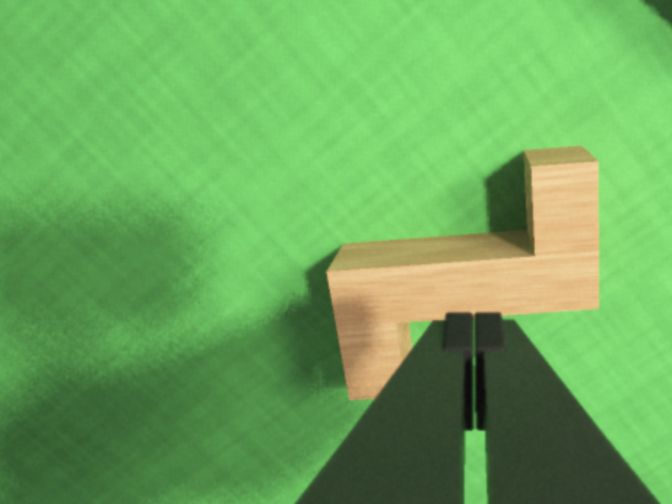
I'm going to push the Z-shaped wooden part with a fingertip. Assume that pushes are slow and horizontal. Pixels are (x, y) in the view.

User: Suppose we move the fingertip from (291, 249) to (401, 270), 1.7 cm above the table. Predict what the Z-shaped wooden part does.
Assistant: It slides along with almost no turn.
